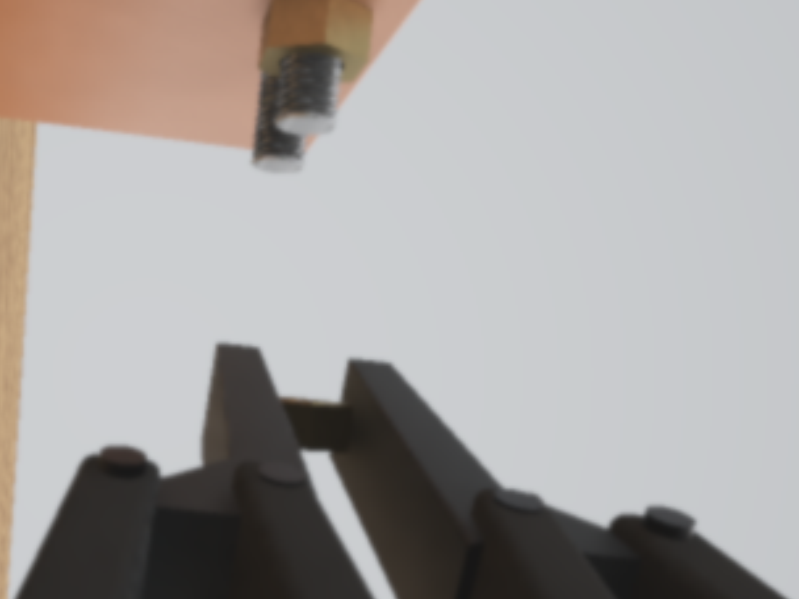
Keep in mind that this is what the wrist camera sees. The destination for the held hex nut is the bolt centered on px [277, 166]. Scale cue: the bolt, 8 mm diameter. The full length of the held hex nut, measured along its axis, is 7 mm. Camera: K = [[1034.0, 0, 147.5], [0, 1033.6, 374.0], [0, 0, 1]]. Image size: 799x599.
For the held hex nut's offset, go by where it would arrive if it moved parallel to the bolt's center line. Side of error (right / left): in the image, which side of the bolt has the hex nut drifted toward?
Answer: Right
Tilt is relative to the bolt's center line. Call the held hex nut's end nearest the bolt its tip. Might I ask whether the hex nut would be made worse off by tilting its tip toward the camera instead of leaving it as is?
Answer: Yes
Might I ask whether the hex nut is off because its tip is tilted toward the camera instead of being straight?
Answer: Yes
